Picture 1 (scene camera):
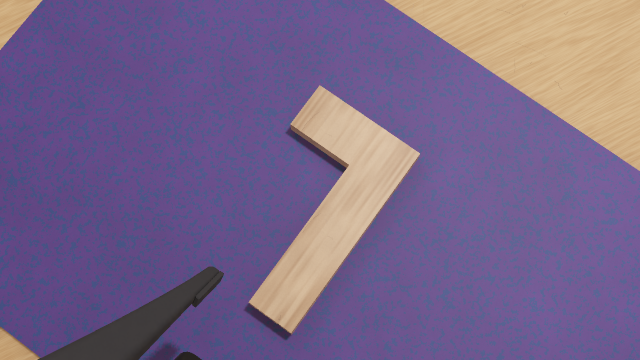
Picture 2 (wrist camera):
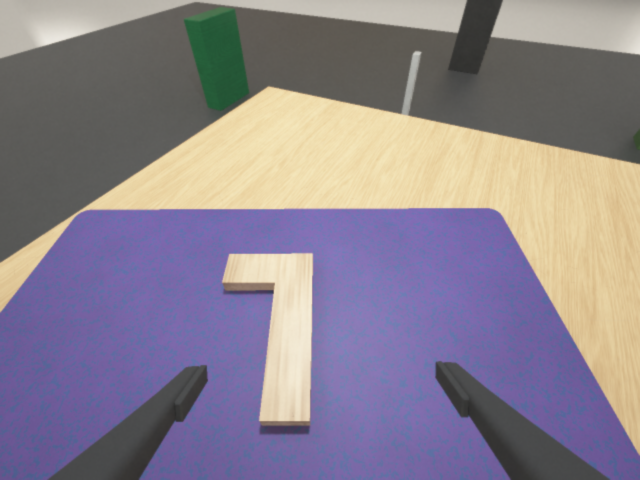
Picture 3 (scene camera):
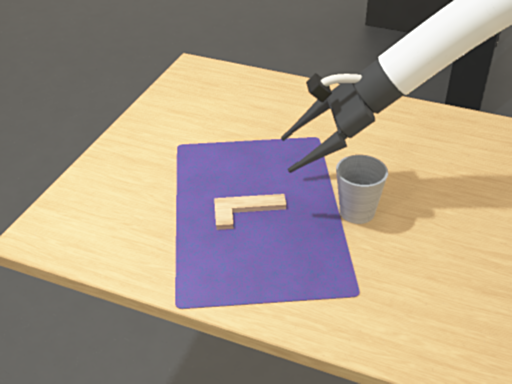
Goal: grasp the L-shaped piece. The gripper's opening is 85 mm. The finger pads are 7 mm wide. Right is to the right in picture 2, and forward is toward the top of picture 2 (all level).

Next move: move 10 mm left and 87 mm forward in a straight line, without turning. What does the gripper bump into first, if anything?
Nothing
